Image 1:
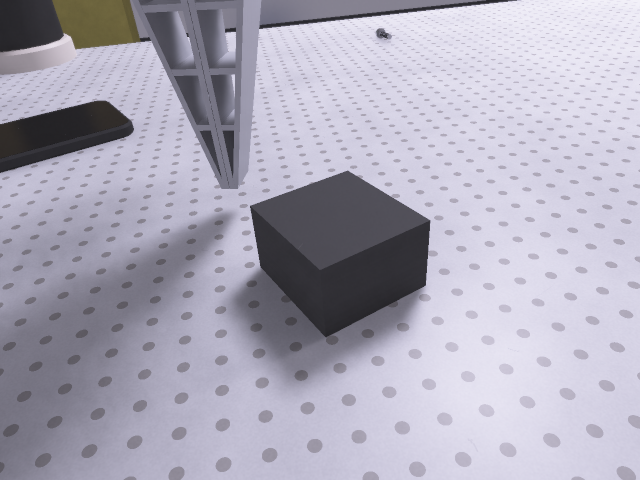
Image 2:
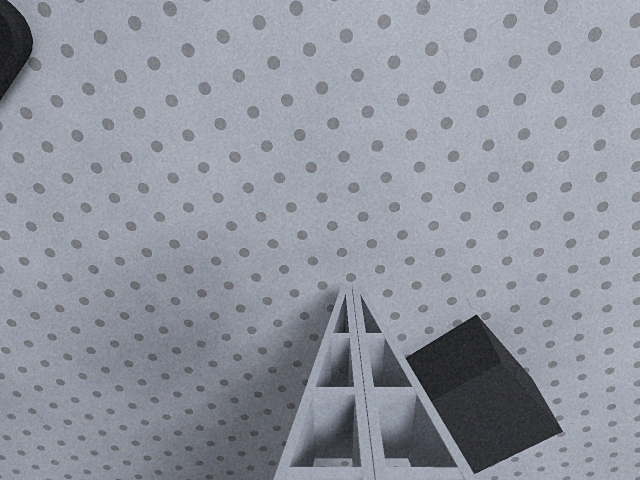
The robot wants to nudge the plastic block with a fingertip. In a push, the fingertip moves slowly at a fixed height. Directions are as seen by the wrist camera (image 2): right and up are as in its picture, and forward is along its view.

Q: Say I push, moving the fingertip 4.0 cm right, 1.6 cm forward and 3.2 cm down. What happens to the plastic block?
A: It slides along with almost no turn.

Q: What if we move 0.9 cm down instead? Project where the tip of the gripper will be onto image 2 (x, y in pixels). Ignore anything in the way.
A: (351, 330)

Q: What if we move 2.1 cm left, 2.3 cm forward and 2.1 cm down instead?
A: (298, 347)

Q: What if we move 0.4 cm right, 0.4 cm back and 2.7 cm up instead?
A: (363, 235)
